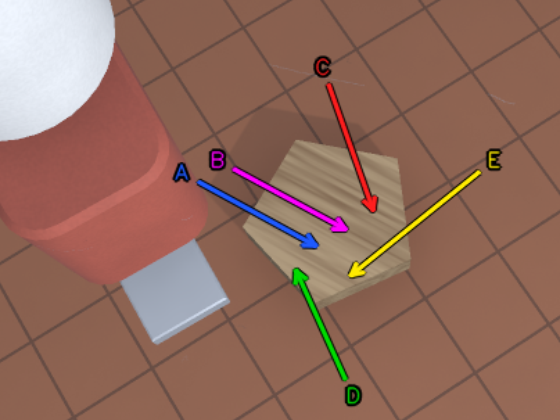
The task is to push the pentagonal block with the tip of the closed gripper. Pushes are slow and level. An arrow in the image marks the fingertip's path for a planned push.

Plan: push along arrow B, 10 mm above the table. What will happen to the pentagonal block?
It slides along with almost no turn.
